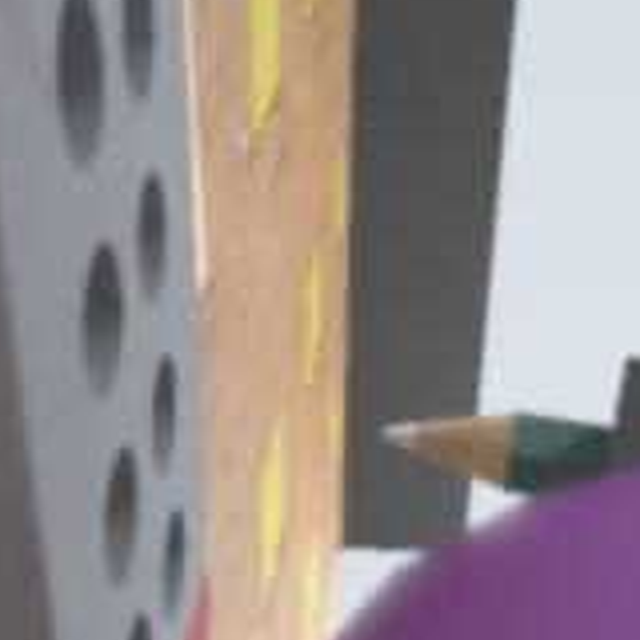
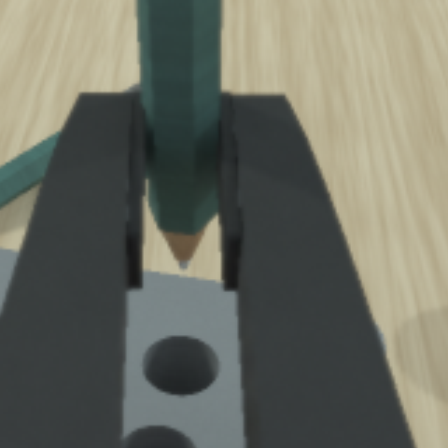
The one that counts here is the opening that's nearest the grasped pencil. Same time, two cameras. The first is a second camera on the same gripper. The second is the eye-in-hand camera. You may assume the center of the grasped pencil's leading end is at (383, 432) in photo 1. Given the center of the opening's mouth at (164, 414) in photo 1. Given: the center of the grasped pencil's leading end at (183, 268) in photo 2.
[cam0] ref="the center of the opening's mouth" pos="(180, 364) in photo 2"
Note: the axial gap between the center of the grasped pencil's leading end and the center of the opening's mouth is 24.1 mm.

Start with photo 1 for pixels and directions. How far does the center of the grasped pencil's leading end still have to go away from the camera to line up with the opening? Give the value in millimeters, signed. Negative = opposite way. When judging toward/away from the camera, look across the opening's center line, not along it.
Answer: 0.6
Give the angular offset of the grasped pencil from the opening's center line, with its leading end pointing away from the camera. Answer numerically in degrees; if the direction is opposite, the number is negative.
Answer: 9.4
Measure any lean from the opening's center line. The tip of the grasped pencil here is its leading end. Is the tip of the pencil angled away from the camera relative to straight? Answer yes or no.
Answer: yes
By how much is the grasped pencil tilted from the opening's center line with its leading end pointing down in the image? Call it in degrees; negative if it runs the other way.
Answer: -5.4
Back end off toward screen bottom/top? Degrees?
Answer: Toward screen bottom, 5.4°
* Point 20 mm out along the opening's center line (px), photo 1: (348, 425)
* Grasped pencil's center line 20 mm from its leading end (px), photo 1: (556, 459)
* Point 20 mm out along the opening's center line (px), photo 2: (183, 282)
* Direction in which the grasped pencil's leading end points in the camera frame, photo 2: [0.05, 0.69, 0.72]
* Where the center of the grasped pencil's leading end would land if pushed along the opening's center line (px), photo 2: (181, 368)
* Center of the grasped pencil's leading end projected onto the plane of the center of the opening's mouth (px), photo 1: (163, 419)
